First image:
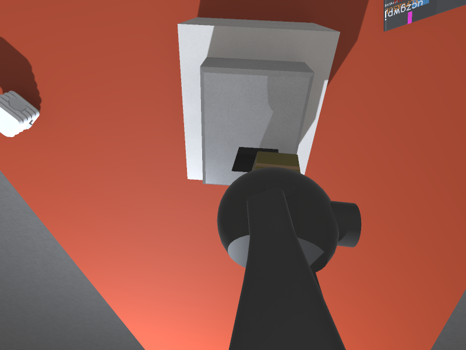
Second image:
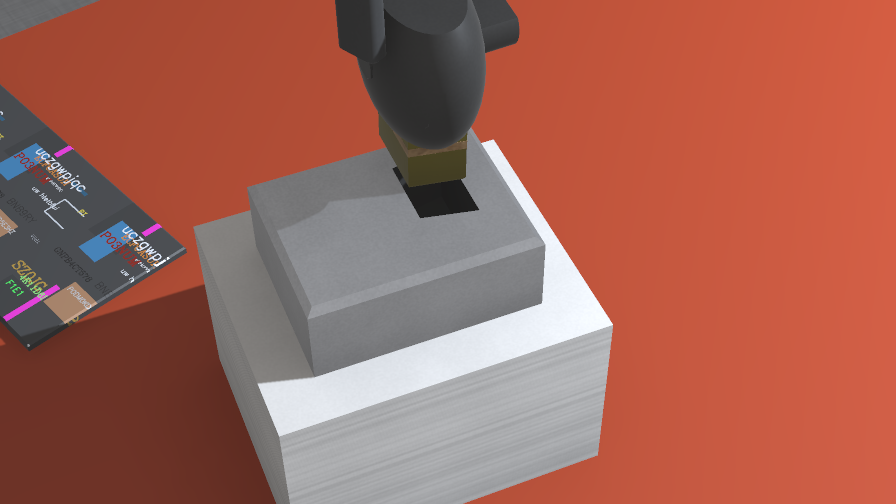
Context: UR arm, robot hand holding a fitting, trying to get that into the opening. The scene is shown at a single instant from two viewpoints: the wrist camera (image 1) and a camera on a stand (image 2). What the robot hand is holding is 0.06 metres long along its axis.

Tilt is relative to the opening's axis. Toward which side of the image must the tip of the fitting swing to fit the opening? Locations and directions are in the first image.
Left
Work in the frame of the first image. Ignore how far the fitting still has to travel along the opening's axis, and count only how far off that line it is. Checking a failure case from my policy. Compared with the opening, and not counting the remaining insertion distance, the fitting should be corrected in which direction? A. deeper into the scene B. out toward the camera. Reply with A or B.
B
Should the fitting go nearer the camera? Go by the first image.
Yes
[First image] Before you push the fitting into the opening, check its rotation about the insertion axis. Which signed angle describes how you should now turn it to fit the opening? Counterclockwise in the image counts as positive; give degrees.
-2°
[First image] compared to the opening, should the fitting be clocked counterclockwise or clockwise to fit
clockwise
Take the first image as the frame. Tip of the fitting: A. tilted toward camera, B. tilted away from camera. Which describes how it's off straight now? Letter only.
B
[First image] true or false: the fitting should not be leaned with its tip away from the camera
true
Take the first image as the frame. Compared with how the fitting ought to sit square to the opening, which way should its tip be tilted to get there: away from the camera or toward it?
Toward it
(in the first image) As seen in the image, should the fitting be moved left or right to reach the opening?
Left
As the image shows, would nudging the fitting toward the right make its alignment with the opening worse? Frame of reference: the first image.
Yes
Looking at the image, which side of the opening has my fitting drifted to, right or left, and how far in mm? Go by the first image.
Right, 10 mm
